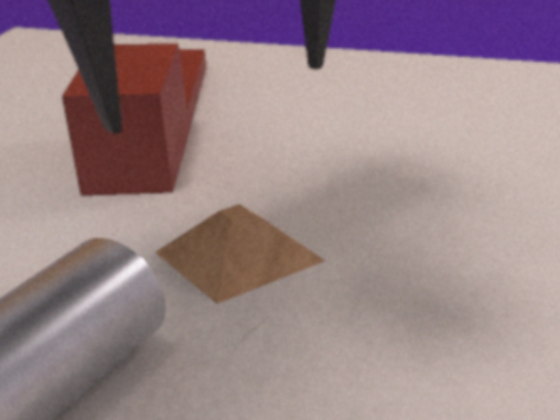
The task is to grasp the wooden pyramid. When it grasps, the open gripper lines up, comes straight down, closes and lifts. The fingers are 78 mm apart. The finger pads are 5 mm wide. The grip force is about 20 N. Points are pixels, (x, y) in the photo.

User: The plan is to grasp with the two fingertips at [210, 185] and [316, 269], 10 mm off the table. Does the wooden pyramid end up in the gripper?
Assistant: No
